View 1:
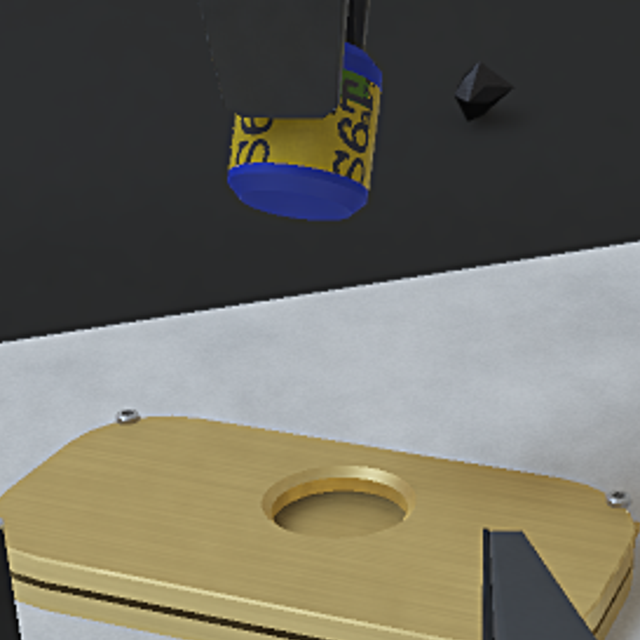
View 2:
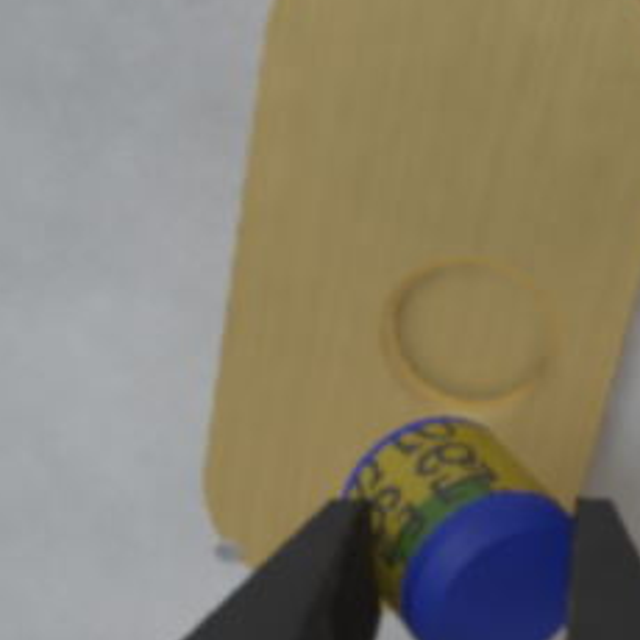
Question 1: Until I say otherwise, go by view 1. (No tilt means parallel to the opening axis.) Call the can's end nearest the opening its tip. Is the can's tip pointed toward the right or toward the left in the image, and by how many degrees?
Toward the left, 10°
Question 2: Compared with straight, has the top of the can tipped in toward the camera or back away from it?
It has tipped 31 degrees back away from the camera.
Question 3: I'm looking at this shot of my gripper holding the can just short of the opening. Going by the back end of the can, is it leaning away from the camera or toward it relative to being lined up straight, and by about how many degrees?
Away from the camera, 31°
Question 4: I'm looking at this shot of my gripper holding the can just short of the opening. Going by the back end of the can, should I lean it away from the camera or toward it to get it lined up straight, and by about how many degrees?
Toward the camera, 31°
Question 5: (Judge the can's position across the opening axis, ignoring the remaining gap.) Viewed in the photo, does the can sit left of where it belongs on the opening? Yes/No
Yes
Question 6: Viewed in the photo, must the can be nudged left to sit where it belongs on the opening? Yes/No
No
